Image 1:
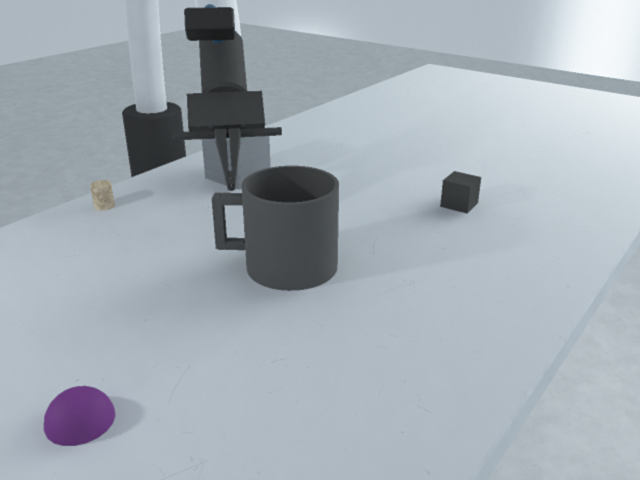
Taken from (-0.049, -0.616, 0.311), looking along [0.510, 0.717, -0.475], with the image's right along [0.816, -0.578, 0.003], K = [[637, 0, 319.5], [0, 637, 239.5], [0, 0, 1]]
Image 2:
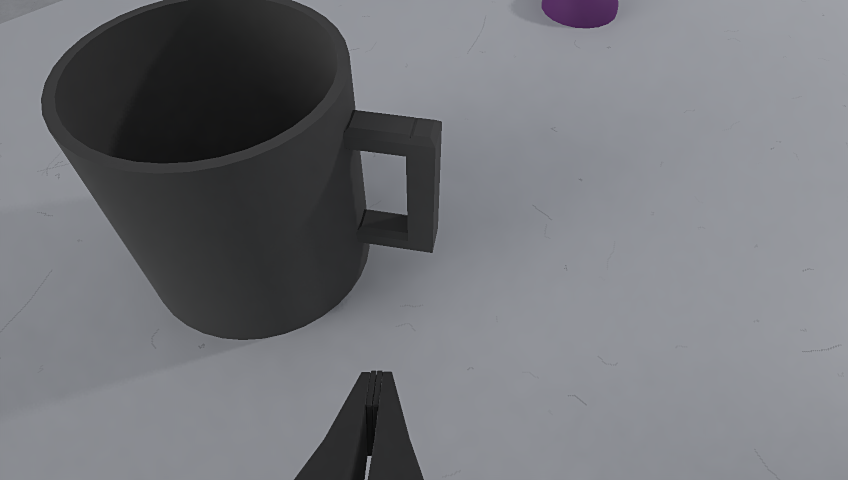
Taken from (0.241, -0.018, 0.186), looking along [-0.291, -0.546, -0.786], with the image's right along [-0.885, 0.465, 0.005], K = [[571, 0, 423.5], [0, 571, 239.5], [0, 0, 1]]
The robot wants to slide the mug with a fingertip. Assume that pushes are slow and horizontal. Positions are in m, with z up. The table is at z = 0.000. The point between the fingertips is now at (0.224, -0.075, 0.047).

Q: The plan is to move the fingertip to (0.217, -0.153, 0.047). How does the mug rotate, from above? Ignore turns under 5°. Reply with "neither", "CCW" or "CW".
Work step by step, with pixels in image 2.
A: The push goes from (377, 393) to (297, 187).
In image 2, it goes mostly up.
The center of mass is at (258, 187). Projected to the push's height, it's at (250, 163).
The push's line passes right of the center of mass.
Pushing up, right of the center of mass, turns it counterclockwise.
Answer: CCW

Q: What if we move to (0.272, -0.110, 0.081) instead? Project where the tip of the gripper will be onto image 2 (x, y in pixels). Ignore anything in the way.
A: (96, 293)

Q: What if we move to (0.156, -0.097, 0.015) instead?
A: (529, 294)

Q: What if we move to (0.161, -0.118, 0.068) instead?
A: (503, 150)

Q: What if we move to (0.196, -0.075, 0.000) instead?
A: (461, 414)

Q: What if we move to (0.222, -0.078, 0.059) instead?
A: (376, 360)
